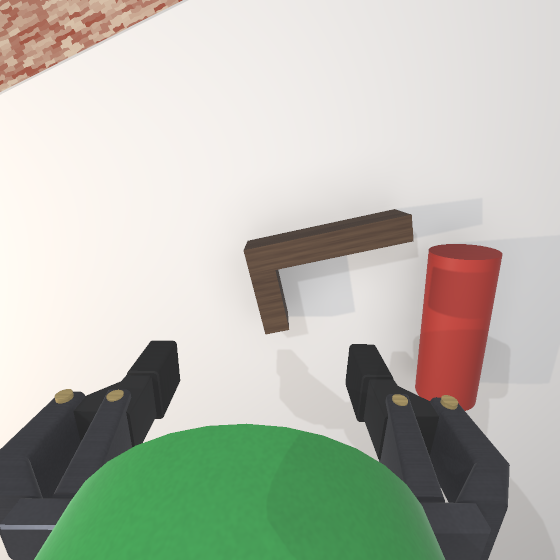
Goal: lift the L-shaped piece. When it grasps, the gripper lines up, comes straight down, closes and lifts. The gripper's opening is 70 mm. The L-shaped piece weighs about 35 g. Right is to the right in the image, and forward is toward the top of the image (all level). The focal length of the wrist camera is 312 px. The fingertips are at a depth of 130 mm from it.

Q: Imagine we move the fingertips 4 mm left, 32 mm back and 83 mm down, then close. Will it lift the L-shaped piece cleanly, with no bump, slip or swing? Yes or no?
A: No
